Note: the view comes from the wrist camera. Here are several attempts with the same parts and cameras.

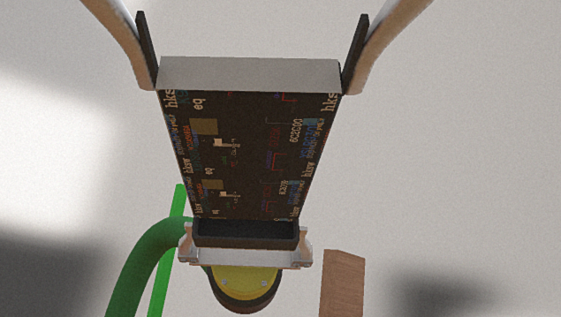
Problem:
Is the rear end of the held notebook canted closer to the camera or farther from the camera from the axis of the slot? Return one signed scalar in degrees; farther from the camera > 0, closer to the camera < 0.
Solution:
0
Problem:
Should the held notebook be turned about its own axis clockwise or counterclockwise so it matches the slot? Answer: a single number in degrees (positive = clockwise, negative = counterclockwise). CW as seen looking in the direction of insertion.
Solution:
0
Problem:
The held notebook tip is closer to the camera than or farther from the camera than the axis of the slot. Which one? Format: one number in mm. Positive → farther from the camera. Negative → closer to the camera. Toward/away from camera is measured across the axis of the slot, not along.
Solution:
0.0
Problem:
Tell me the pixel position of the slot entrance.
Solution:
(245, 222)

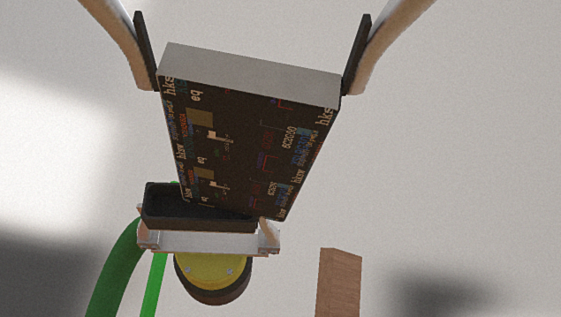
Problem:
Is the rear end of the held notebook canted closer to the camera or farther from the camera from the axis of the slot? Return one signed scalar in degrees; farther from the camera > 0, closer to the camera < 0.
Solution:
-3
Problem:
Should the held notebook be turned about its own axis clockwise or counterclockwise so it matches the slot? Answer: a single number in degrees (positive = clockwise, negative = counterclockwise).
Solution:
-10
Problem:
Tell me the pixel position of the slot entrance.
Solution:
(199, 201)

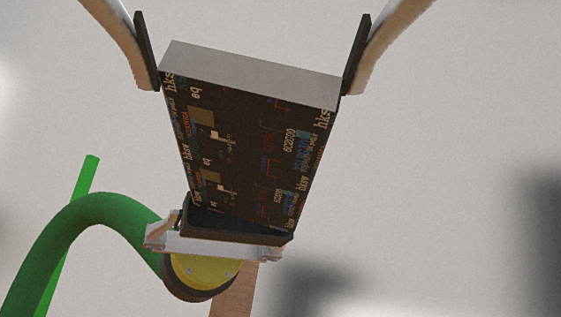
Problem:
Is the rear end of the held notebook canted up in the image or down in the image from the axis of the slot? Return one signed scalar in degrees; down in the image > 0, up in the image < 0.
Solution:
-3
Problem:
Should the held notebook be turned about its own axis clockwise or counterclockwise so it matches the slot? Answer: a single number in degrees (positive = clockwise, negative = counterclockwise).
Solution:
-15
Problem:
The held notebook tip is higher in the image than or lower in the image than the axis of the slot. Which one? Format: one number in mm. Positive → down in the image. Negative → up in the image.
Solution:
-1.3
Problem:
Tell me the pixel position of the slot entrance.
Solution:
(240, 215)

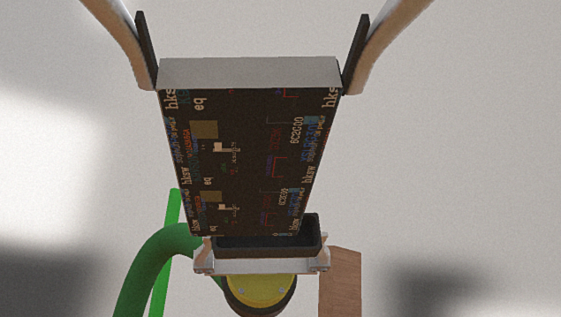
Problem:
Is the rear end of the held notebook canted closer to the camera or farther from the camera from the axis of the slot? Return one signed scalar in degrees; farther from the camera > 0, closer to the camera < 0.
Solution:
5
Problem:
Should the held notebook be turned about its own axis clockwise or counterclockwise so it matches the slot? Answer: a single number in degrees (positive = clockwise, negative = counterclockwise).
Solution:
0
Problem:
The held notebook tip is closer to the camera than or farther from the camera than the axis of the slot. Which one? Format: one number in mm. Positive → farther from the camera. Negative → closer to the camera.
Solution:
-5.5
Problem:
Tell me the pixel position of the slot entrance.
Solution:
(266, 231)

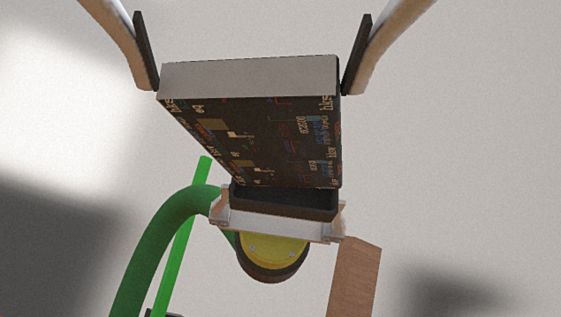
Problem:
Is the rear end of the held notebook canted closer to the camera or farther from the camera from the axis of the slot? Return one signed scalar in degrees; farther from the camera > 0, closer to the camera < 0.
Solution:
-10
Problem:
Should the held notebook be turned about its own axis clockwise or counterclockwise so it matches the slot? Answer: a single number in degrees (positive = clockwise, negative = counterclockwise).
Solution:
2
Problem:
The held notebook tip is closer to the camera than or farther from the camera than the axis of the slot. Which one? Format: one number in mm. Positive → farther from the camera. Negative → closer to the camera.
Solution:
3.3
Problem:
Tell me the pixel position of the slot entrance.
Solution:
(284, 188)
